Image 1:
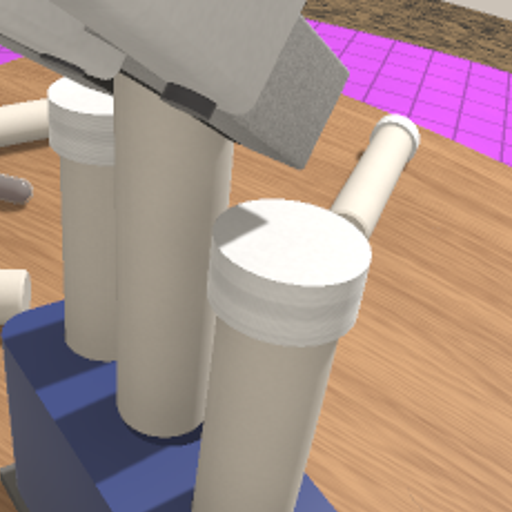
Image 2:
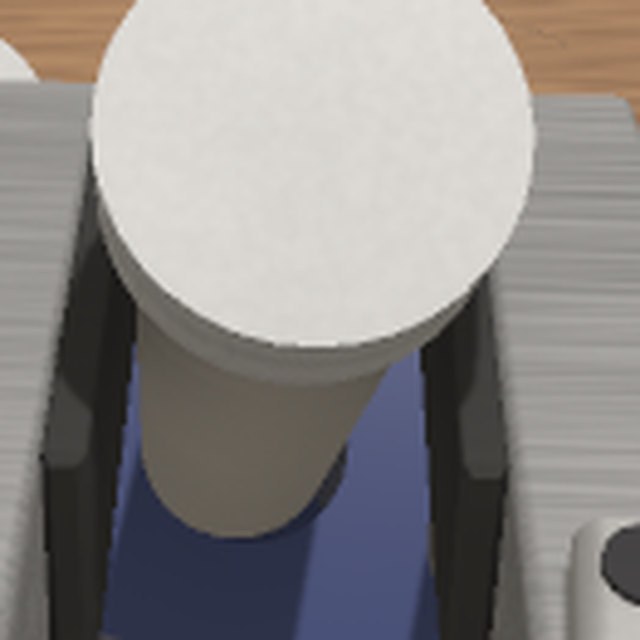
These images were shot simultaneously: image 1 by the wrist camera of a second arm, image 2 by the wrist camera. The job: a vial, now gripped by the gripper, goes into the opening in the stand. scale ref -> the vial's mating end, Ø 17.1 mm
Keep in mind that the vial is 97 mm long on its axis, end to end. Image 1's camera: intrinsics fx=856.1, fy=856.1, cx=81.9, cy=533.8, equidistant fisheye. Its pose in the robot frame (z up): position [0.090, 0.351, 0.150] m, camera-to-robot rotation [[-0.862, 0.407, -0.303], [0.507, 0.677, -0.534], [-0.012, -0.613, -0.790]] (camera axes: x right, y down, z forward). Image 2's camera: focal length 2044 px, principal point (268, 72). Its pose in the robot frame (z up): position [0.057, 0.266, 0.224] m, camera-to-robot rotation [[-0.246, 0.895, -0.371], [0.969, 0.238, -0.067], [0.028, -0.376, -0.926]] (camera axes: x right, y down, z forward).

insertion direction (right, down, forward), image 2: [-0.03, 0.38, 0.93]
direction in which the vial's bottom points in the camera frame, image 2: [-0.05, 0.32, 0.95]
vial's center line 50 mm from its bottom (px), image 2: (262, 332)
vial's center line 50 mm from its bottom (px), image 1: (172, 176)
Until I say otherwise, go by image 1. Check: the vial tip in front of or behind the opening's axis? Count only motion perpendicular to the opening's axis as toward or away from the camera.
behind
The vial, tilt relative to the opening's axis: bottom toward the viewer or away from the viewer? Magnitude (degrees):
away, 3°
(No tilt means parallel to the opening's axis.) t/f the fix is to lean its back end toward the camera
false
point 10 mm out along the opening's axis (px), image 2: (253, 420)
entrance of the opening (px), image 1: (168, 412)
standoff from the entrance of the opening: 0.6 mm
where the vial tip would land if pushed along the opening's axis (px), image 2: (235, 444)
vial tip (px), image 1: (162, 406)
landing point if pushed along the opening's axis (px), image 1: (162, 408)
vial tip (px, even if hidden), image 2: (235, 443)
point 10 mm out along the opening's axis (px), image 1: (171, 372)
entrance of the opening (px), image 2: (251, 444)
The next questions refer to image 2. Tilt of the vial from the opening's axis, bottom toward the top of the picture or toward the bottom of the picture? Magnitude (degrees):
up, 3°
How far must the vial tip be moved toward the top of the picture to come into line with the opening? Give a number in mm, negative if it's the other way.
0.0
